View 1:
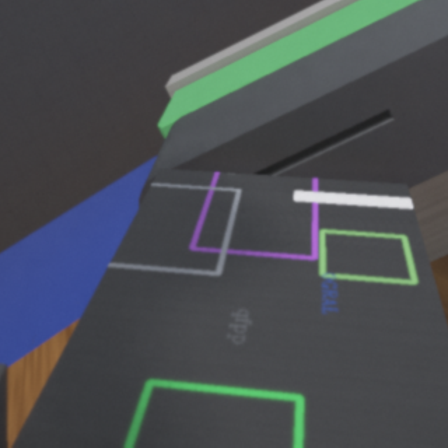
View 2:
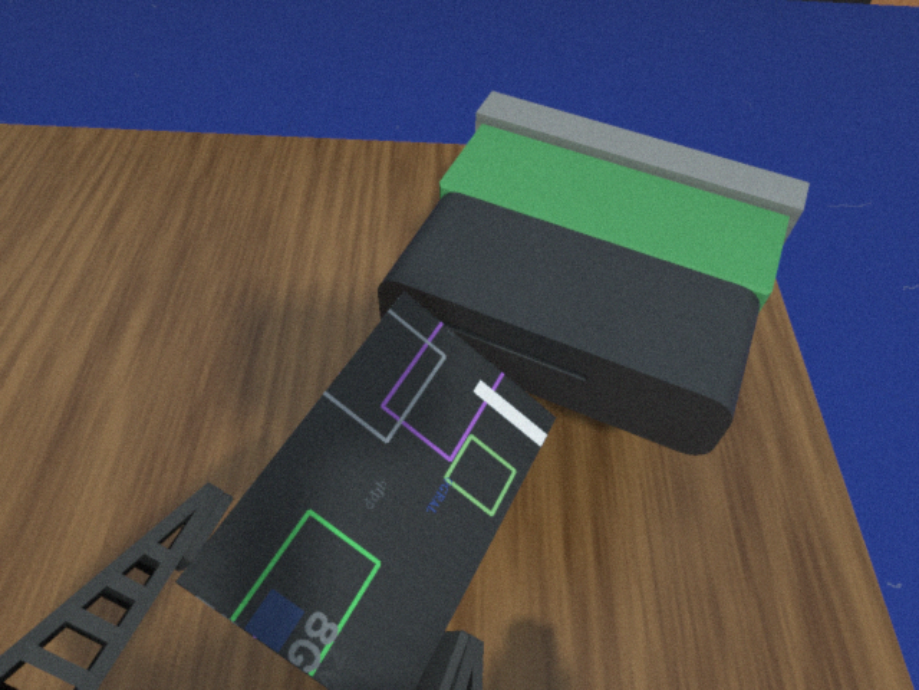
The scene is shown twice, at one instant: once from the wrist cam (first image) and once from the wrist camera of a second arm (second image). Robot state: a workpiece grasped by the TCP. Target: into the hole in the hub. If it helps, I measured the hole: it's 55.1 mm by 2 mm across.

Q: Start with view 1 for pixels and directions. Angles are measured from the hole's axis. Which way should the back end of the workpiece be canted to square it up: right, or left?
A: It should be canted right.
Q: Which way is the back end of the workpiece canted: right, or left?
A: It's canted left.
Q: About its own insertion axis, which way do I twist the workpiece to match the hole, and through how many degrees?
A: Counterclockwise, through 28 degrees.
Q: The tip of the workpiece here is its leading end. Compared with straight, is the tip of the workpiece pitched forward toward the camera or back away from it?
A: The tip is pitched forward toward the camera.
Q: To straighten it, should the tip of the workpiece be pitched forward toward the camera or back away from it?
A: The tip should be pitched back away from the camera.
